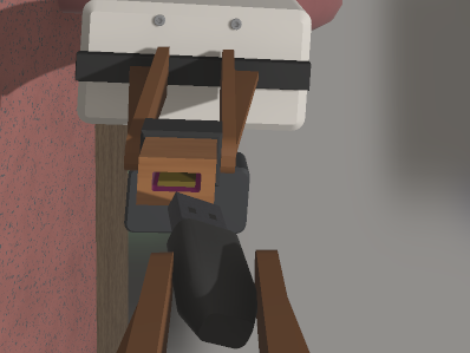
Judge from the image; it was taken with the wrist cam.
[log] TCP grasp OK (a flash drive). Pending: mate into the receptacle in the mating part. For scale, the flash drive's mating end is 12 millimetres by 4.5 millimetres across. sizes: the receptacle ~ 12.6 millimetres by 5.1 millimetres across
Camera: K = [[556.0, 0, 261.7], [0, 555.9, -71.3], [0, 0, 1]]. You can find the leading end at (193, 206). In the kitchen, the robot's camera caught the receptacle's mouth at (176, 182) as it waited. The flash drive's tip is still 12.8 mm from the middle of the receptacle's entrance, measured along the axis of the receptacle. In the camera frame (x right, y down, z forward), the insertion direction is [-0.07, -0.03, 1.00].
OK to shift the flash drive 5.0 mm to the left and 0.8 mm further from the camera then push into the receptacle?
Not yet. Tilt the flash drive's tail end 13° to the left and 5° nearer to the camera, pivoting on its leading end. Roll it 24° anticlockwise, as seen from its tail end. Then make that move, and slide it straight in.
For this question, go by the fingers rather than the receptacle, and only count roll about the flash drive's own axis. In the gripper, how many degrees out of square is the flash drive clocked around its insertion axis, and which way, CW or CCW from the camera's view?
27° CW
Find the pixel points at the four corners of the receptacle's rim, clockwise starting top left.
(152, 171), (201, 173), (200, 192), (151, 191)
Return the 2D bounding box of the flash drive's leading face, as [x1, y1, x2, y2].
[166, 190, 220, 222]
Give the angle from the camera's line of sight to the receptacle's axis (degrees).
26
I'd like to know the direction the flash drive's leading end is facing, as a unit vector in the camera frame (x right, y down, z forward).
[-0.28, -0.14, 0.95]
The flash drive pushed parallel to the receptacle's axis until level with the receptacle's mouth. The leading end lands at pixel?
(196, 180)
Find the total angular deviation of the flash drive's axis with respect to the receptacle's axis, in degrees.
14
